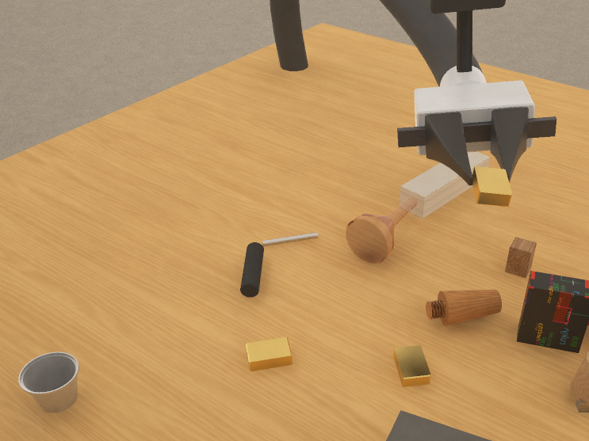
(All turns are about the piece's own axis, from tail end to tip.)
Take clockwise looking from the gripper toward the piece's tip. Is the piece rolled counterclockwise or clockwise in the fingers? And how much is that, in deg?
10.7° counterclockwise
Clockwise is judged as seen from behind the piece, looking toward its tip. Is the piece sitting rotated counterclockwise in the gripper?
Yes
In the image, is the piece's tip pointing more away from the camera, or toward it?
Toward
